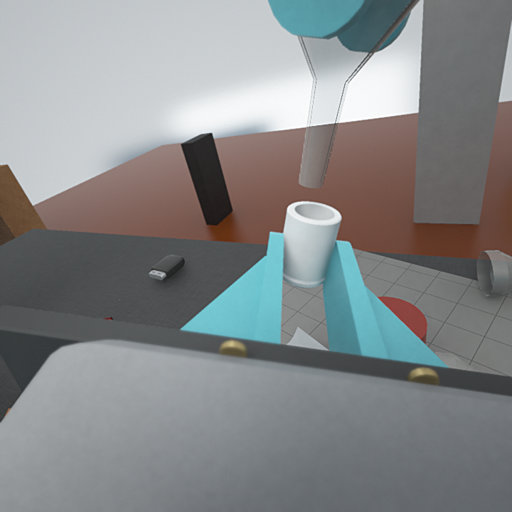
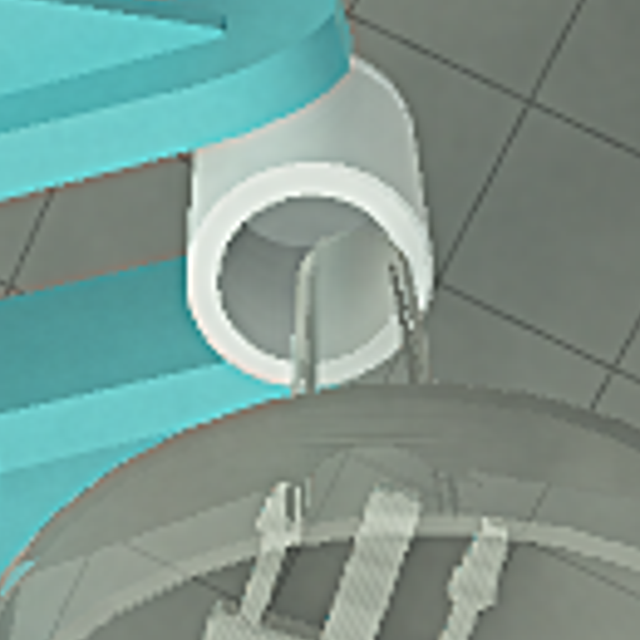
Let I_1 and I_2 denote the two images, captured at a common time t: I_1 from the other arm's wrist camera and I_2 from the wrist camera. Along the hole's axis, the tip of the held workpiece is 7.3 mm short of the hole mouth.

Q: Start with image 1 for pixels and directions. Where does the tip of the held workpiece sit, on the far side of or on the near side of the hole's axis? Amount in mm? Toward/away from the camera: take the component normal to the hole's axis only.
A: 3.1 mm to the far side

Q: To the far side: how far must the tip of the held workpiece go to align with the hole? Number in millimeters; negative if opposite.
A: -3.1
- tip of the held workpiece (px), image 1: (310, 184)
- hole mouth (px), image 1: (314, 211)
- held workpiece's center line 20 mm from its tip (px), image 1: (324, 112)
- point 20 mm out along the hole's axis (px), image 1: (328, 144)
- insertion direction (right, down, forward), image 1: [-0.09, 0.85, 0.52]
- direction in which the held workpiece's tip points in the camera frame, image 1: [-0.09, 0.85, 0.52]
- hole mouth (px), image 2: (309, 280)
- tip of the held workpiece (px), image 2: (354, 284)
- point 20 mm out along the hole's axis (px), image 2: (314, 424)
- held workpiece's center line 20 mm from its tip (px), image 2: (366, 437)
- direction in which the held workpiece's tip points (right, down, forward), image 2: [0.08, -0.55, 0.83]
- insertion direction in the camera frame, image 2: [0.08, -0.55, 0.83]
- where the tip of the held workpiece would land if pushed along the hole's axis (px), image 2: (351, 236)
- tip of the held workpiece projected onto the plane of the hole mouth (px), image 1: (306, 206)

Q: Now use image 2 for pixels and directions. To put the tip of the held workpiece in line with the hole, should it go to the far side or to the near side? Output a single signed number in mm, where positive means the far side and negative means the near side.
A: 3.0

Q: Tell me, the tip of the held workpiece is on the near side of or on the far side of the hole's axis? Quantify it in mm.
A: 3.0 mm to the near side
